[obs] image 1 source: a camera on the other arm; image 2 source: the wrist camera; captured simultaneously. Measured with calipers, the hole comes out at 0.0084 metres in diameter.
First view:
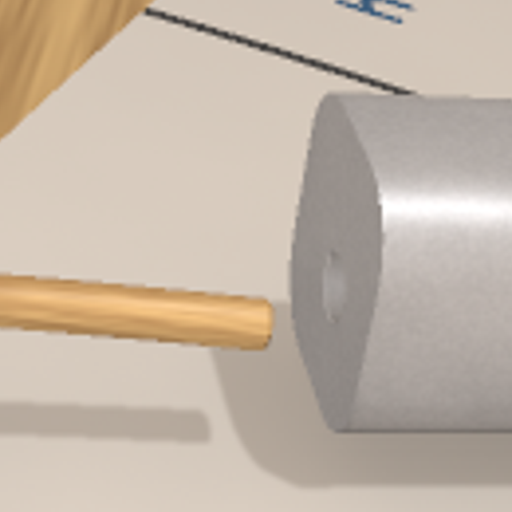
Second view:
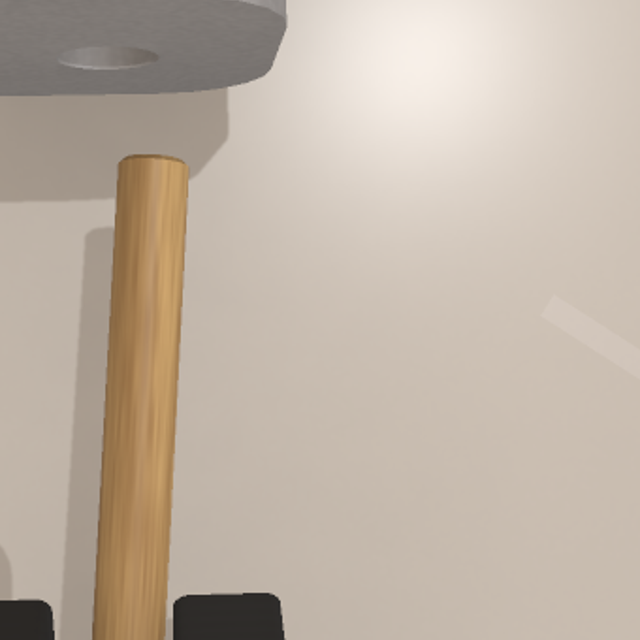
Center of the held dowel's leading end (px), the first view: (268, 325)
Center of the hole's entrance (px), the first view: (334, 287)
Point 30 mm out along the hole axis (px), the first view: (81, 287)
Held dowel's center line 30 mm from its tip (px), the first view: (10, 301)
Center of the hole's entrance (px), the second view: (107, 58)
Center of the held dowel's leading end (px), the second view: (153, 160)
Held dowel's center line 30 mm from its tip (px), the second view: (135, 506)
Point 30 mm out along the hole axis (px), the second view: (116, 410)
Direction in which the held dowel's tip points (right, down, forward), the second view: [0.05, -1.00, 0.07]
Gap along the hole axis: 8.4 mm
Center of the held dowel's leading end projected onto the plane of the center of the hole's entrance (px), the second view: (151, 64)
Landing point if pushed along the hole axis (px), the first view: (337, 325)
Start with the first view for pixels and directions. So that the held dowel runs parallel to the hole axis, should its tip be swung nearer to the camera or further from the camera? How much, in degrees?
Further, 1.4°
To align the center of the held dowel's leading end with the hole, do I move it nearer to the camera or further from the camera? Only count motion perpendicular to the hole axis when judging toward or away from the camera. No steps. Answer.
Further
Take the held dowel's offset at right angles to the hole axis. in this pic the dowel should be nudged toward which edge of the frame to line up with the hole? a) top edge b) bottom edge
a
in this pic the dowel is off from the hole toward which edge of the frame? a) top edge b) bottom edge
b
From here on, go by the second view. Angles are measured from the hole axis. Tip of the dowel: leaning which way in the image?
Right
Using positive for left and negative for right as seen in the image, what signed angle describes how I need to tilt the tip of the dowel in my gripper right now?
4.5°
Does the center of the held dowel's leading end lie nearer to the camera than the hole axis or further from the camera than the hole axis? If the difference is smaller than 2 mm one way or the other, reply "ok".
Further
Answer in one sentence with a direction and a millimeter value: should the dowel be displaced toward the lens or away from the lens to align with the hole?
It should be displaced 2.7 mm toward the lens.
